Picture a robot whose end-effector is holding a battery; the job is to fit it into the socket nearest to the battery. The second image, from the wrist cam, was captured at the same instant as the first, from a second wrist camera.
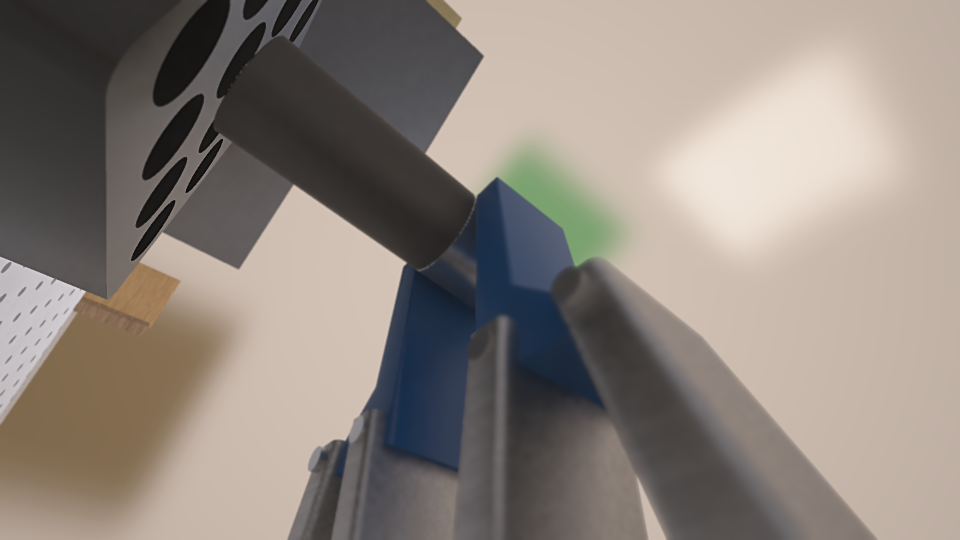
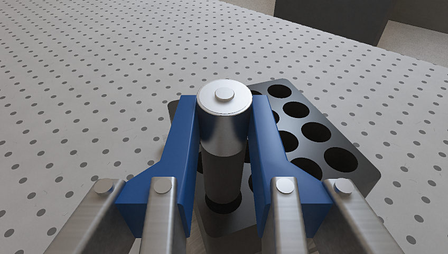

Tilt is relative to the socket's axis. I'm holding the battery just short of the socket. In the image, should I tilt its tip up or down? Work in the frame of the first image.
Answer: Down
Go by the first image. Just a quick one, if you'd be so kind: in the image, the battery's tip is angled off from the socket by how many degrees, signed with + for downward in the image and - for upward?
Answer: -3°
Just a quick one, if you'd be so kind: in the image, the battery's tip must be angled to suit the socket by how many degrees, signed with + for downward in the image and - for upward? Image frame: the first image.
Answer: +3°
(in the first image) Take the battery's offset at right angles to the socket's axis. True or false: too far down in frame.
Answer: False
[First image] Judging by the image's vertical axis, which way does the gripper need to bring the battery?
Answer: Down
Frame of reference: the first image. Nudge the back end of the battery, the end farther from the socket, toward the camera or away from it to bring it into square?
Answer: Away from it
